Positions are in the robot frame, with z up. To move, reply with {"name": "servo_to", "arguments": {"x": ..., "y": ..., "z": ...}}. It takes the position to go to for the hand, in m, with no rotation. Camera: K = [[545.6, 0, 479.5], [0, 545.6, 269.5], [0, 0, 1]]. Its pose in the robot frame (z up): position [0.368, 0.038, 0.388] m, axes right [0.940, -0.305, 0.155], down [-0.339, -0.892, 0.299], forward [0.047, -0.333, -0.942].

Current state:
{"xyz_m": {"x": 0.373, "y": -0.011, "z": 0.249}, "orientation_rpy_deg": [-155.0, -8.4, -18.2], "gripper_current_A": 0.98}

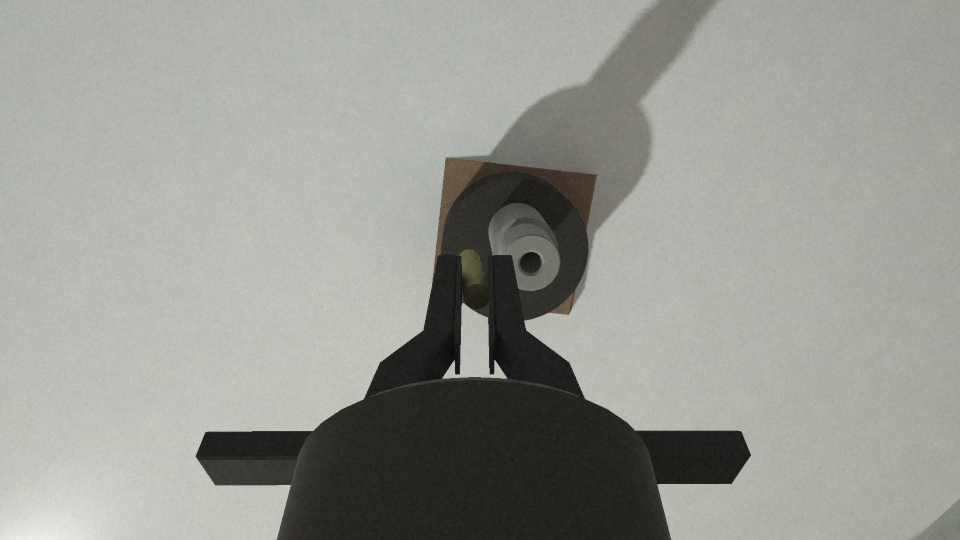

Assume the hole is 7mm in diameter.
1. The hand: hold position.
{"name": "servo_to", "arguments": {"x": 0.373, "y": -0.011, "z": 0.249}}
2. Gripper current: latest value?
0.98 A
